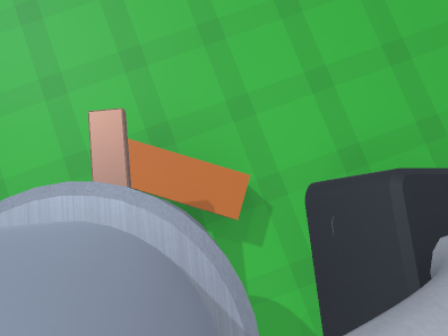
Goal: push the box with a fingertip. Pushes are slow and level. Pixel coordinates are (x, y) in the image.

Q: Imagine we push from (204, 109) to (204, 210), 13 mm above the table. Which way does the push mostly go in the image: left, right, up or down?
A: down

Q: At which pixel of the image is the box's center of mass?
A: (181, 180)

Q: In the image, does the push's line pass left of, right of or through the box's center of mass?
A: Right of it

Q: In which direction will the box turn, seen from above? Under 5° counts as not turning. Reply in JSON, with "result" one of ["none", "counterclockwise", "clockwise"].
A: {"result": "clockwise"}
